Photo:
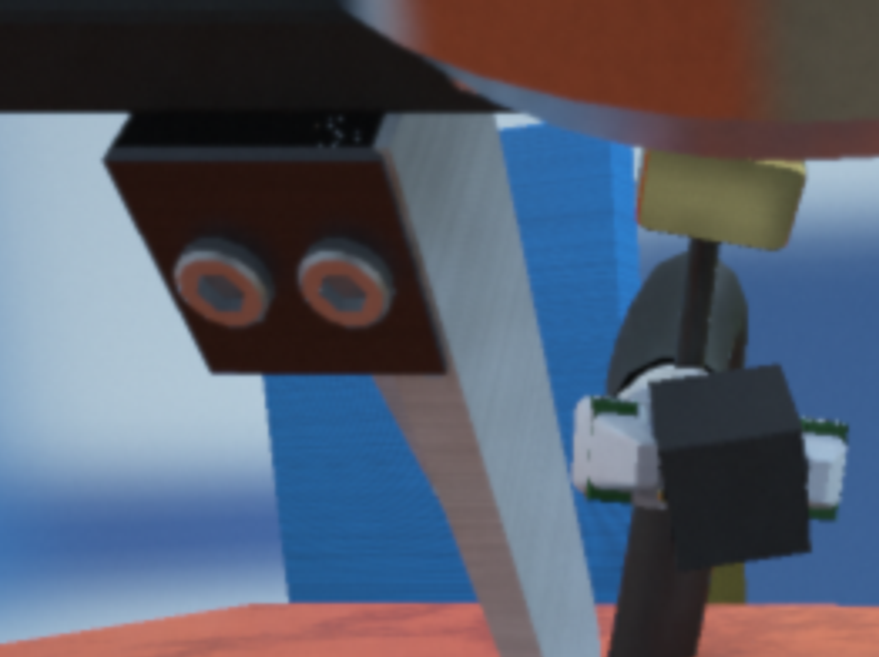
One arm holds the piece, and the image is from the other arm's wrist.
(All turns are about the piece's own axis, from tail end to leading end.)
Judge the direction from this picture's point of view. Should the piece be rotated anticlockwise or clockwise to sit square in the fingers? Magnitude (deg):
15° clockwise
